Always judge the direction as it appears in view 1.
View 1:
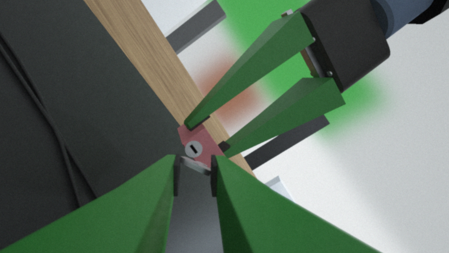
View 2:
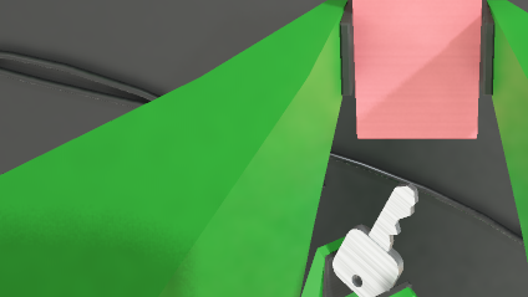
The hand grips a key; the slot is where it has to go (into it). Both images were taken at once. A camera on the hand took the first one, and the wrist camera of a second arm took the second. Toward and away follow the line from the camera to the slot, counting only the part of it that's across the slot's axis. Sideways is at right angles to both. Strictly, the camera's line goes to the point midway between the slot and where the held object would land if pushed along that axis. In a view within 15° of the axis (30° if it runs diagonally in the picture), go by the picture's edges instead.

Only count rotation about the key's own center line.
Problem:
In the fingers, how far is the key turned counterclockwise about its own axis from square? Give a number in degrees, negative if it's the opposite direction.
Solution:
-25
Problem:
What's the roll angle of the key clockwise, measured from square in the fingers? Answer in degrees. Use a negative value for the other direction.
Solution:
25
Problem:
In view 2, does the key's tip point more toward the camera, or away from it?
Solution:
Toward
